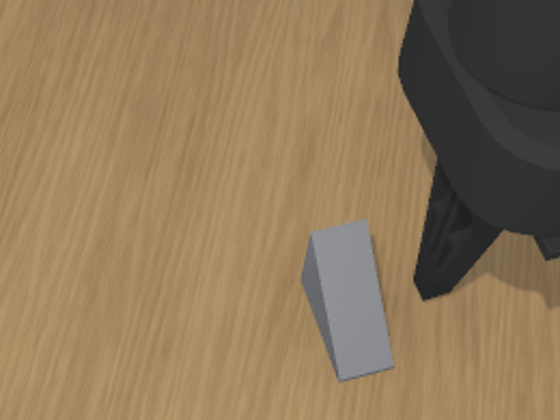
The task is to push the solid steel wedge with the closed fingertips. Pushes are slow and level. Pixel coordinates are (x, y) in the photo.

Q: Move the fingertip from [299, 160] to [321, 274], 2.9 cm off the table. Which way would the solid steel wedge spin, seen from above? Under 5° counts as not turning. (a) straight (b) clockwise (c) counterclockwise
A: c

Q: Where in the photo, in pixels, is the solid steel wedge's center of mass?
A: [344, 293]

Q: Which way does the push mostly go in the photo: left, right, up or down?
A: down
